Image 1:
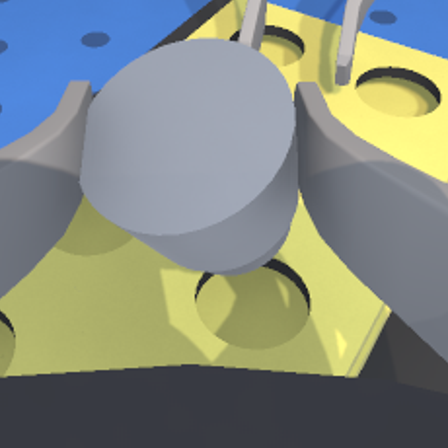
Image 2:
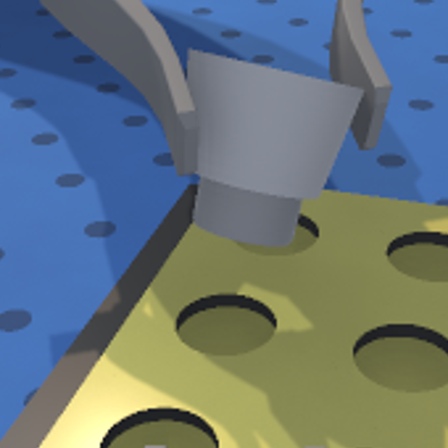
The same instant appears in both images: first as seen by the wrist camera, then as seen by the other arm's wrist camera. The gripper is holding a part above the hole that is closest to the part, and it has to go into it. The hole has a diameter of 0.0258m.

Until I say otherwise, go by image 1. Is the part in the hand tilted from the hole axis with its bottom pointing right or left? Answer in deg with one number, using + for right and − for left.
16
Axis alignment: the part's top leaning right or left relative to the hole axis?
left
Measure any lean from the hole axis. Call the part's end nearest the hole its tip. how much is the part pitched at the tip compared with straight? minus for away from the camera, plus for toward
-18°
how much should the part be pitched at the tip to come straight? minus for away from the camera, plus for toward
+18°
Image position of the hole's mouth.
(252, 298)
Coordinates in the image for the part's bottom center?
(235, 221)
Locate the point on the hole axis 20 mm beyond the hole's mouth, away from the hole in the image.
(257, 236)
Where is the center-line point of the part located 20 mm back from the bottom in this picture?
(207, 173)
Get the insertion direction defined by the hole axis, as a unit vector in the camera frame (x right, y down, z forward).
[-0.01, 0.82, 0.57]
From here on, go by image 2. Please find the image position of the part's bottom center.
(242, 232)
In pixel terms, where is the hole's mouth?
(225, 323)
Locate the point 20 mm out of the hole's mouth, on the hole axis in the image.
(223, 255)
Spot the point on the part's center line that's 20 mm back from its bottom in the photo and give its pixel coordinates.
(261, 143)
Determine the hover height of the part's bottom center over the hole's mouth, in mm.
25.1
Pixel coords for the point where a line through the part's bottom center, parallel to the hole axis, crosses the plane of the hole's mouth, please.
(243, 318)
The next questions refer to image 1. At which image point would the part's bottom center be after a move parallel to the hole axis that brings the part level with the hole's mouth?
(231, 300)
